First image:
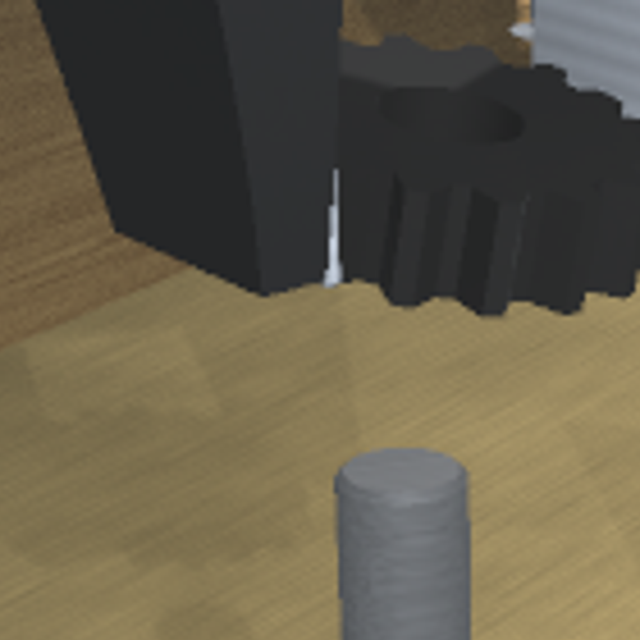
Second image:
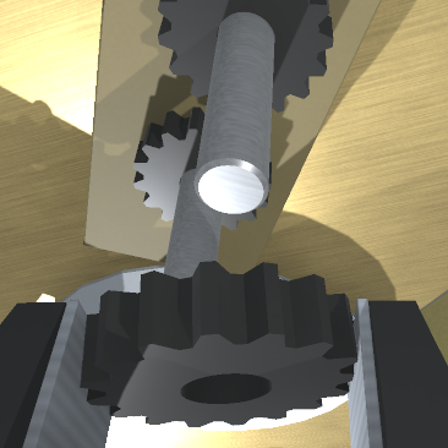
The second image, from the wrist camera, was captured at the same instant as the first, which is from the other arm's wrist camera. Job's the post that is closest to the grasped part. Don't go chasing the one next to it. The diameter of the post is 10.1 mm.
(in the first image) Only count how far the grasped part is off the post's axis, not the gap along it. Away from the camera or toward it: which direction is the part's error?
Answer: Toward the camera.

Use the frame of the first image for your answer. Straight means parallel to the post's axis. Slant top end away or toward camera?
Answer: away

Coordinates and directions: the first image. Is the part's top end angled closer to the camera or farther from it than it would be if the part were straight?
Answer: It's angled closer to the camera.

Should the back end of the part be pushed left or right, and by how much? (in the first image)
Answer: Left, 9°

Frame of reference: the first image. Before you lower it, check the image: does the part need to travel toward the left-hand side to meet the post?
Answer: Yes

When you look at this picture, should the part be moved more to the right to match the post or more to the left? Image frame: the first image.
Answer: left
